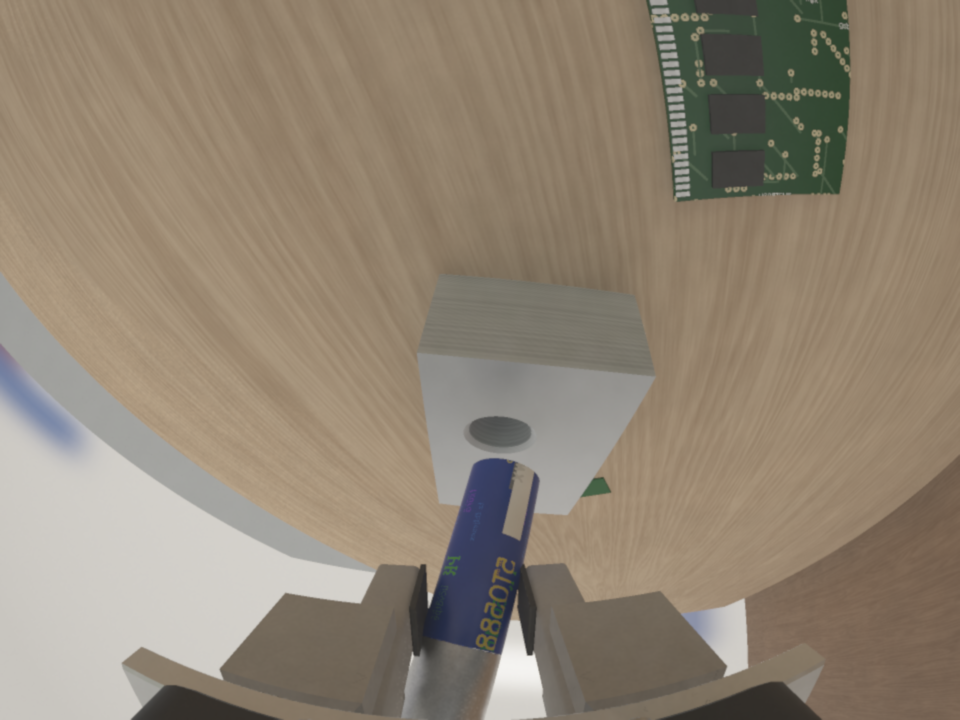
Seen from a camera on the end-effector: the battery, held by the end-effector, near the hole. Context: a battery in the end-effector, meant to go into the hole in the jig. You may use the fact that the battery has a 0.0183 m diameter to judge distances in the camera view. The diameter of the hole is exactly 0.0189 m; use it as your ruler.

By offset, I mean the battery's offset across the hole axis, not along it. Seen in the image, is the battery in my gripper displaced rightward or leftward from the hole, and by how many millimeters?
Rightward, 2.5 mm

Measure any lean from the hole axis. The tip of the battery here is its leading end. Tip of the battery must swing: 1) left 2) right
1

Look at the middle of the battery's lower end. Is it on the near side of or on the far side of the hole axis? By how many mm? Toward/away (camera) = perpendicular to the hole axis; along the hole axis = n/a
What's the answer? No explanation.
6.4 mm to the near side

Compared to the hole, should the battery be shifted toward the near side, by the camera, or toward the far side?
Toward the far side, 6.4 mm.

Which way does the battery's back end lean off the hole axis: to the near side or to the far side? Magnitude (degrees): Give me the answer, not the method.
3° to the near side

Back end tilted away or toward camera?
toward
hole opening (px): (499, 436)
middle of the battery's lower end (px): (505, 475)
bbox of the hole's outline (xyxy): [468, 419, 531, 451]
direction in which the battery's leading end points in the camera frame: [0.25, -0.71, 0.66]
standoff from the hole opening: 15.6 mm
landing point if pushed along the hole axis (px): (509, 425)
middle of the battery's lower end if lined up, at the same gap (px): (495, 484)
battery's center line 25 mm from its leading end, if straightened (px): (497, 568)
